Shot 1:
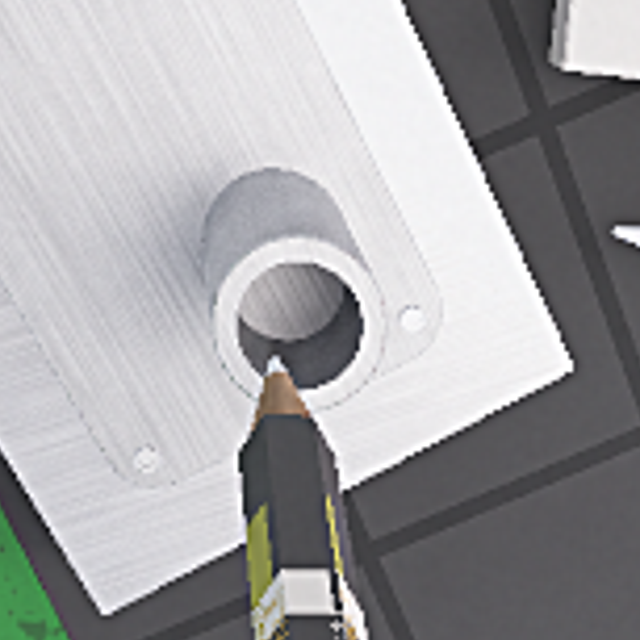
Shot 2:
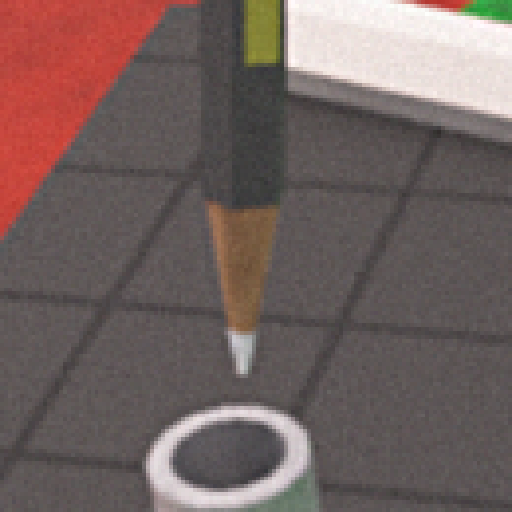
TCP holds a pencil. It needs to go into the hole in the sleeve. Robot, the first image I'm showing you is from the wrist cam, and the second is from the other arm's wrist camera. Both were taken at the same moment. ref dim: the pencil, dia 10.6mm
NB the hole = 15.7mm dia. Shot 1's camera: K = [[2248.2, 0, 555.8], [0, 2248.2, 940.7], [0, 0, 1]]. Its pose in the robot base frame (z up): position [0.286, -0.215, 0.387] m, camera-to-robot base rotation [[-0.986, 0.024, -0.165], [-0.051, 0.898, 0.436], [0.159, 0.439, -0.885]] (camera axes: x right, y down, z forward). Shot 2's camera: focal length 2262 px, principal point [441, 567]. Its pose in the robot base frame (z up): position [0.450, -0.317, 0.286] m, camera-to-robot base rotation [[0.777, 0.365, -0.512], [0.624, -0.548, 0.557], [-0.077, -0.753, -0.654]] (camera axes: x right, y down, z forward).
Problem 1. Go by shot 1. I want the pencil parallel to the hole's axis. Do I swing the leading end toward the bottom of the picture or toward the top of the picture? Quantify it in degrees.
Down, 11.9°
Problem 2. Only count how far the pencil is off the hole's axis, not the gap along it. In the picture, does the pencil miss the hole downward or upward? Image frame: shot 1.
It misses downward in the picture.
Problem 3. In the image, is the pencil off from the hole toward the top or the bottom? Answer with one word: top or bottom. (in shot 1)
bottom
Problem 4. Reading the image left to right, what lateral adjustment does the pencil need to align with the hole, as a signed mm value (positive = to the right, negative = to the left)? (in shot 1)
+3.8 mm
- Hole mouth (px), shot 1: [299, 326]
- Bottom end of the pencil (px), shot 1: [274, 361]
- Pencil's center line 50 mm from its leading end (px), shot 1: [301, 568]
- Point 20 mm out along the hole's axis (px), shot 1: [309, 360]
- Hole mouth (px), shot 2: [228, 454]
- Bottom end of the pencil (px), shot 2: [243, 373]
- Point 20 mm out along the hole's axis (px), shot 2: [206, 330]
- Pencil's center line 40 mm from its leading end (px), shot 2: [243, 69]
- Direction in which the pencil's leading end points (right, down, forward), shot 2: [-0.05, 0.85, 0.52]
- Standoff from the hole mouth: 13.9 mm
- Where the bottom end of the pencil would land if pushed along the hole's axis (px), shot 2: [257, 458]
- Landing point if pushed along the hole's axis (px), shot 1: [269, 338]
